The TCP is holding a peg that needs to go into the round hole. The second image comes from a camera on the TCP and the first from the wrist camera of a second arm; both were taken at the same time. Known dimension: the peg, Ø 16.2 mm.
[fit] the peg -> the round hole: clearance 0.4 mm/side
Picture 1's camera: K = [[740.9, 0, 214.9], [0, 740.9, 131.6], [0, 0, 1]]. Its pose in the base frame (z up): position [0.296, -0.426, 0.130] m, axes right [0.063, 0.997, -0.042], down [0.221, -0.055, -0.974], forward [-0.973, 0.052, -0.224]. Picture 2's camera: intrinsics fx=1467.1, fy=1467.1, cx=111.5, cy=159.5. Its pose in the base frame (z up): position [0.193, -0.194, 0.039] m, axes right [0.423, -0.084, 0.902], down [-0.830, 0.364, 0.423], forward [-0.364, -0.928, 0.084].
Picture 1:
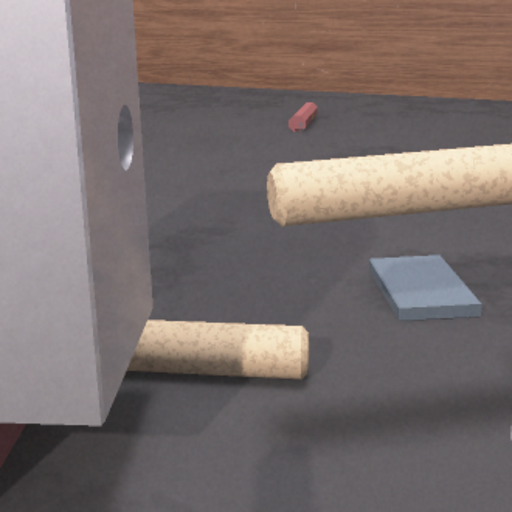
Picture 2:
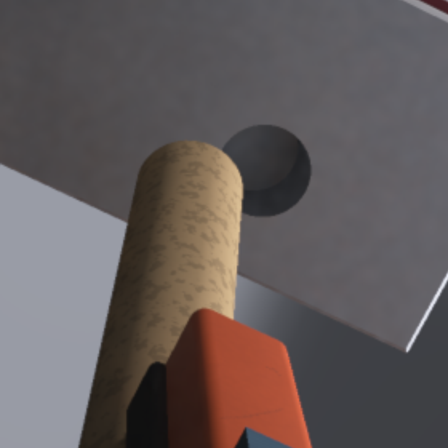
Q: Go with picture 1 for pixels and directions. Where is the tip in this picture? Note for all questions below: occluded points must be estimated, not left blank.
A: (272,195)
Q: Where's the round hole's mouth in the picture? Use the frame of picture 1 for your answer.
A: (125,137)
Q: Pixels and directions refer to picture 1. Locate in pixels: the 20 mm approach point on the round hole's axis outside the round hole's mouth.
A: (202,136)
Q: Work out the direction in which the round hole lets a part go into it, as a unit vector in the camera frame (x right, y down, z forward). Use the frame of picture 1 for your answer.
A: [-0.99, 0.02, 0.12]
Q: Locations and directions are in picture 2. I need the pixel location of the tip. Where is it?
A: (190,182)
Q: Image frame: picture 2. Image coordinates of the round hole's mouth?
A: (263,171)
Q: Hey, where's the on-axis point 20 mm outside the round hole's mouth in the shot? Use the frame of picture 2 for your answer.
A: (274,197)
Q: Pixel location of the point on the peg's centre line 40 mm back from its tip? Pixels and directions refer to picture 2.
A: (170,320)
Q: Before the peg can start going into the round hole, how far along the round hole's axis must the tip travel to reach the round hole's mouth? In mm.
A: 37.5 mm
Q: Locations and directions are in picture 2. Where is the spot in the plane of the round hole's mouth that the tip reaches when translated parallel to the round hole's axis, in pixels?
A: (181,134)
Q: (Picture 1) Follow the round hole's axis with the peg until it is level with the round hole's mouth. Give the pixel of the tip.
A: (130,196)
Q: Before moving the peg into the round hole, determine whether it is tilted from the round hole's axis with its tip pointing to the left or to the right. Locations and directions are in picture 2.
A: right
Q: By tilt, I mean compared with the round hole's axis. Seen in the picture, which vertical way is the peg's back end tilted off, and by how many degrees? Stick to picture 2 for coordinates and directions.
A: Down, 13°
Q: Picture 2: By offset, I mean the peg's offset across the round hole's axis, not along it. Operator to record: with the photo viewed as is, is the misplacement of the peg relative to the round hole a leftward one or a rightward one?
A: Leftward
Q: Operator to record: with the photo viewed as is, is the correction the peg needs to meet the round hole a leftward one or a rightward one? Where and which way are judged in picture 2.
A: Rightward
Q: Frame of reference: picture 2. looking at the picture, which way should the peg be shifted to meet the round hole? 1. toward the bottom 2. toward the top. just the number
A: 1
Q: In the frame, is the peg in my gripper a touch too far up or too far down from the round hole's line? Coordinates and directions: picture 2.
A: up
